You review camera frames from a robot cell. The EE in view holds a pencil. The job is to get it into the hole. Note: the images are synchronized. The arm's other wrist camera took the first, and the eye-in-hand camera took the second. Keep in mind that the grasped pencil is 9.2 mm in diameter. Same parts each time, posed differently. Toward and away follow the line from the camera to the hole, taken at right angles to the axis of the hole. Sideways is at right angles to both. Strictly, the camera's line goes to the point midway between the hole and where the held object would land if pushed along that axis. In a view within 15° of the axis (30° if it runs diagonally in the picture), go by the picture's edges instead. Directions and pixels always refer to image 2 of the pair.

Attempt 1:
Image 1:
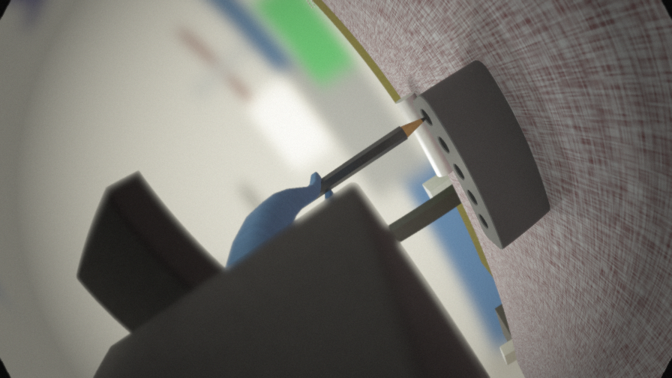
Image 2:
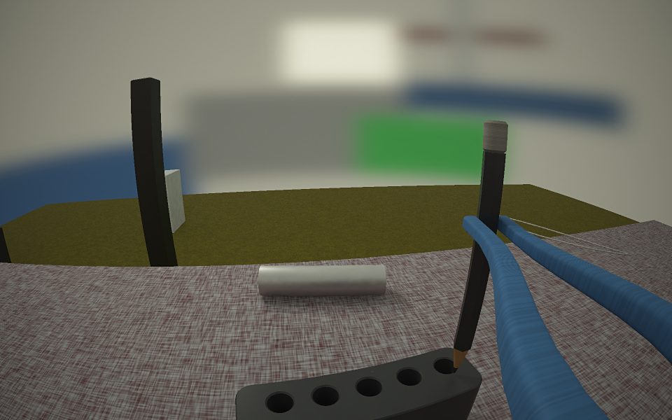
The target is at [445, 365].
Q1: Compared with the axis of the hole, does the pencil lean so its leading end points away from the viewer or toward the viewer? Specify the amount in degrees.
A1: 0 degrees

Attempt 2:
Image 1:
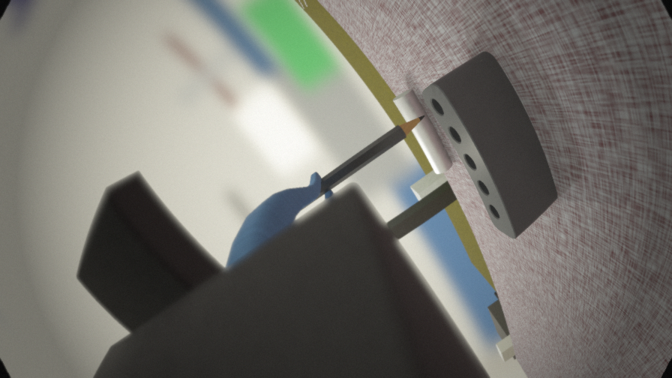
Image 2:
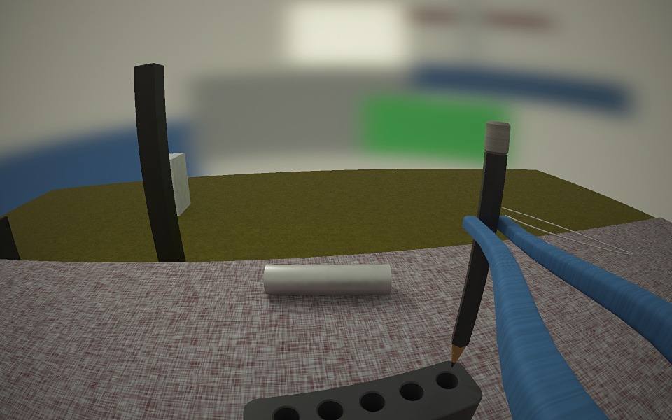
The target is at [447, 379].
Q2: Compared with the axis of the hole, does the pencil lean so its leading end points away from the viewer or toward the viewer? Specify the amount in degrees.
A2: 0 degrees

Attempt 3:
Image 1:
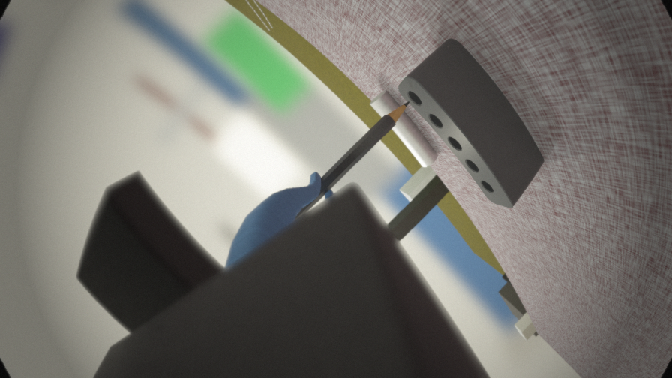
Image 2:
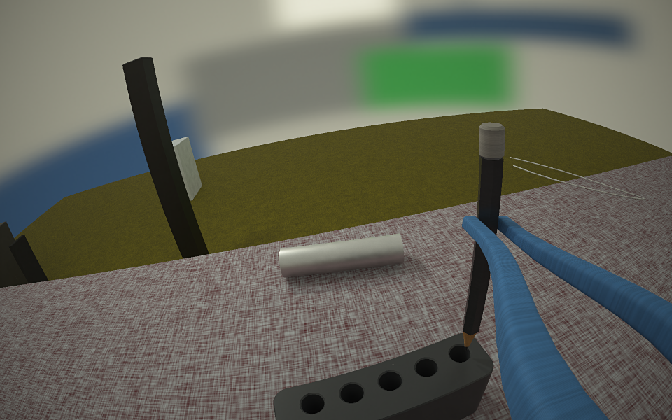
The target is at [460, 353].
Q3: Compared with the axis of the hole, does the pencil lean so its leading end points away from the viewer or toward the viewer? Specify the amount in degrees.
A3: 0 degrees
